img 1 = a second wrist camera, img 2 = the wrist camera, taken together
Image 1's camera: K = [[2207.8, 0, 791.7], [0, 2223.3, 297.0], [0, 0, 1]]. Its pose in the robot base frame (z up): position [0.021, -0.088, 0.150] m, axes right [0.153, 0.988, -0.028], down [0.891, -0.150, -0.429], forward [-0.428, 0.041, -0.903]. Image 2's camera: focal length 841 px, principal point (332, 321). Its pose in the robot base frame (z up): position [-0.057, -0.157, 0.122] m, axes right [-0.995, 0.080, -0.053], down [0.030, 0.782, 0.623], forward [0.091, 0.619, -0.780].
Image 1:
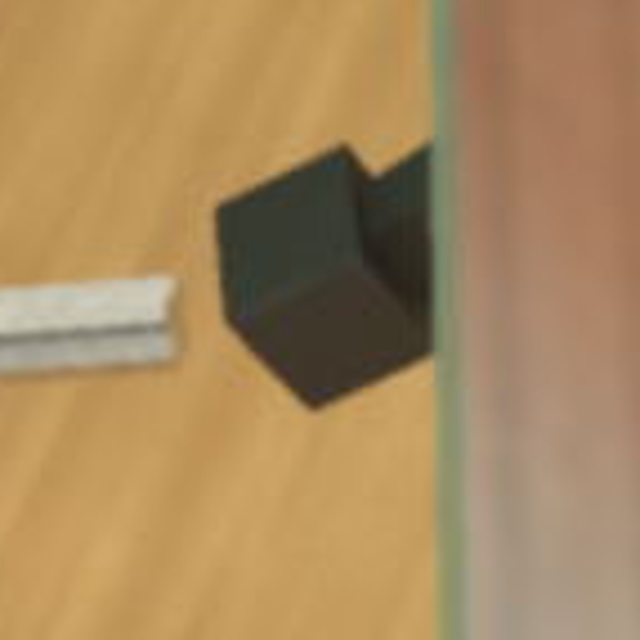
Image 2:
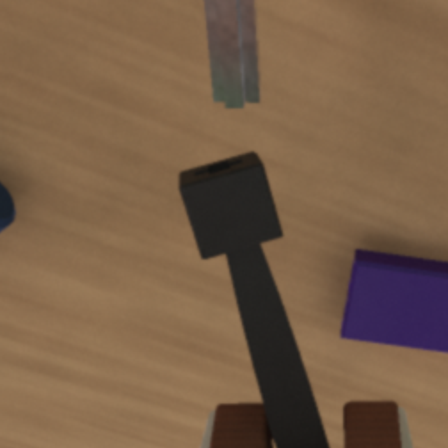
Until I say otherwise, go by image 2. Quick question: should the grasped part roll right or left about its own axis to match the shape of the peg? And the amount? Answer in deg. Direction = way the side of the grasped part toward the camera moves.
15 deg left
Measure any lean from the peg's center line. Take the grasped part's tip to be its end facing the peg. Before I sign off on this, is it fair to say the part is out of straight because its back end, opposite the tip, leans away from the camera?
No
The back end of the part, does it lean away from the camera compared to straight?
No
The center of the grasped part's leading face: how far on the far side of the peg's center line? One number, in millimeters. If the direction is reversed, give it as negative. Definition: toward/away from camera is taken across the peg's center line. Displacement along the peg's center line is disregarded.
-4.3
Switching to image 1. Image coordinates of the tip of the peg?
(178, 323)
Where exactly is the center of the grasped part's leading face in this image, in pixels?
(261, 311)
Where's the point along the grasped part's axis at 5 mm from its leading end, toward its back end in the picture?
(339, 273)
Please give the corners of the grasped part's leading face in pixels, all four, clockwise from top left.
(209, 202), (298, 299), (313, 419), (220, 324)
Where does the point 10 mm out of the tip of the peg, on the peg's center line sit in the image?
(348, 310)
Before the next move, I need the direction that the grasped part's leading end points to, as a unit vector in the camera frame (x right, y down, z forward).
[-0.90, 0.41, 0.12]
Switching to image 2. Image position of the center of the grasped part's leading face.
(218, 167)
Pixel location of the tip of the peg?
(237, 98)
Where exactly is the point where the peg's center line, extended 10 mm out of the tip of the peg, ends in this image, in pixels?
(243, 177)
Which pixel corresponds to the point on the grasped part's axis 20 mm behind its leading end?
(266, 327)
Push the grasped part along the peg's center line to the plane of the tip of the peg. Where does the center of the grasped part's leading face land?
(213, 116)
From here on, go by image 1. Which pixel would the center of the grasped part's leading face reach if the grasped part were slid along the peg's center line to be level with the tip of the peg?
(153, 319)
